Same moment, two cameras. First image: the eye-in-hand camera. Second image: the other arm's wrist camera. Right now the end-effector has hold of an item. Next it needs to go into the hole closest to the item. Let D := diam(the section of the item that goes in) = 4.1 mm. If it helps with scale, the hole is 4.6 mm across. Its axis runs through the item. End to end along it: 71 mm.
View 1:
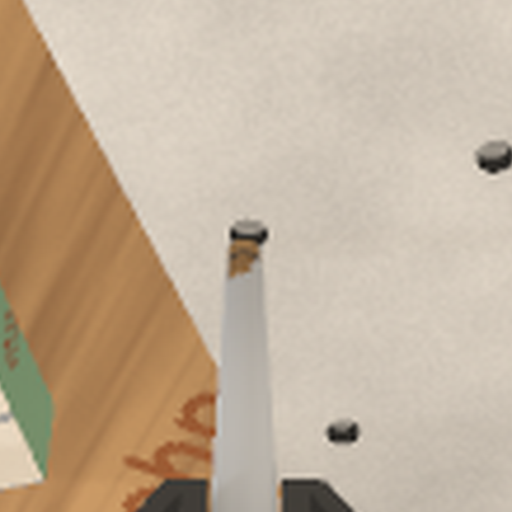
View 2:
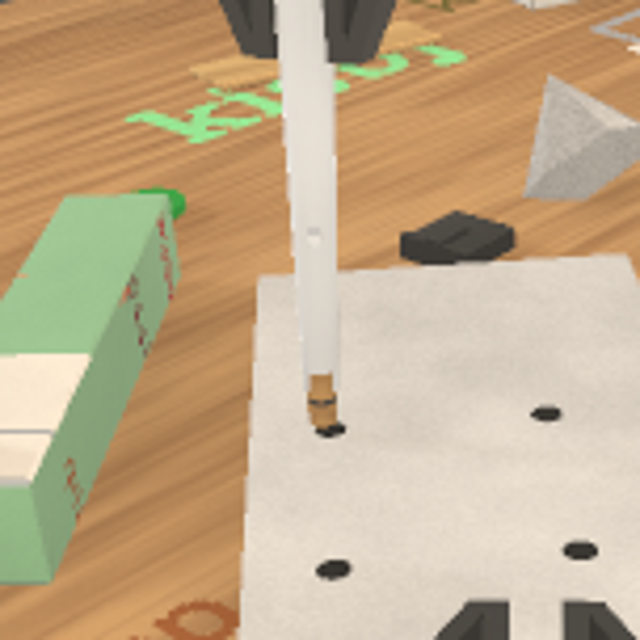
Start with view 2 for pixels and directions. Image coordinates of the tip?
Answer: (322, 421)
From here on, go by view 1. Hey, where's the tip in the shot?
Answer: (243, 252)
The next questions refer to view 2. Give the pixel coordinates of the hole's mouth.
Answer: (330, 429)
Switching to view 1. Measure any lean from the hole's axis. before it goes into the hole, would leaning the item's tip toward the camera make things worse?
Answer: no
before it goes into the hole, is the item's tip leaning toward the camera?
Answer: no
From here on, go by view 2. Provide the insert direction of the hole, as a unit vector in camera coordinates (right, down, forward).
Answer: [0.02, 0.82, 0.57]
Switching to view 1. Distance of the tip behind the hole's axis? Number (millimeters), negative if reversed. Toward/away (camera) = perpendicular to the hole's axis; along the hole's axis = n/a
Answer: +1
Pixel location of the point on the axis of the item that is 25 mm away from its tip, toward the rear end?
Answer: (244, 362)
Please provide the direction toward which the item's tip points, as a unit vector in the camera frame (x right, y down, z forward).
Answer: [0.00, -0.59, 0.80]
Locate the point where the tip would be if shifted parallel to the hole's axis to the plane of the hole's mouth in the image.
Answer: (244, 242)
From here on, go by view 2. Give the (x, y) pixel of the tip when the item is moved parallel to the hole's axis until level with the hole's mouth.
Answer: (324, 433)
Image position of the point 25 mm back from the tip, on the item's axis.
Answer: (315, 258)
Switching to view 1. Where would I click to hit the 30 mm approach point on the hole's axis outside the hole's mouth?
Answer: (247, 390)
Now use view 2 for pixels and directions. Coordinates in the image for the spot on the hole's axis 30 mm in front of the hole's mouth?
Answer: (312, 241)
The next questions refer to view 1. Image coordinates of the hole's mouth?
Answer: (248, 235)
